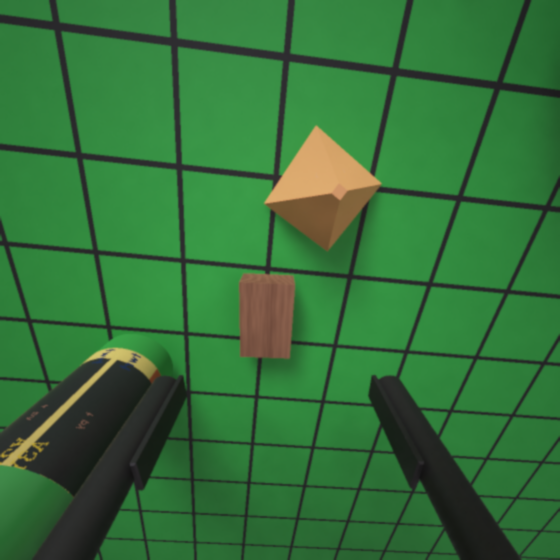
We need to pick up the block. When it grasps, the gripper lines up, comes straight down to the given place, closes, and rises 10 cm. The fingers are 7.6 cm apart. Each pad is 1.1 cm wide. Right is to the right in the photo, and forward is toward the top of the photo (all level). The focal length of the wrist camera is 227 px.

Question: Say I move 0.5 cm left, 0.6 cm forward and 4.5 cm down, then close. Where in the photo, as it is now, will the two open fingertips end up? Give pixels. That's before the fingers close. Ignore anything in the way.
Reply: [205, 318] and [333, 318]

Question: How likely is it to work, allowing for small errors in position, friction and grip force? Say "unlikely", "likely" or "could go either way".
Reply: likely

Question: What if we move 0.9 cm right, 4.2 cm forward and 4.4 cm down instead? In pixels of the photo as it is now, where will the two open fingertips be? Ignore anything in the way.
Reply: [223, 259] and [366, 259]

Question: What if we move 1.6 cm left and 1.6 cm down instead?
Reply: [165, 359] and [324, 359]

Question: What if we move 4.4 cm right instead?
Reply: [292, 384] and [474, 384]

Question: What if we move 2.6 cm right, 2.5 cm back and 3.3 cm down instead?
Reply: [256, 374] and [386, 374]

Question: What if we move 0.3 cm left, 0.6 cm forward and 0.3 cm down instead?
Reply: [178, 368] and [360, 367]

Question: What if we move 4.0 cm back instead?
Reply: [197, 451] and [358, 450]
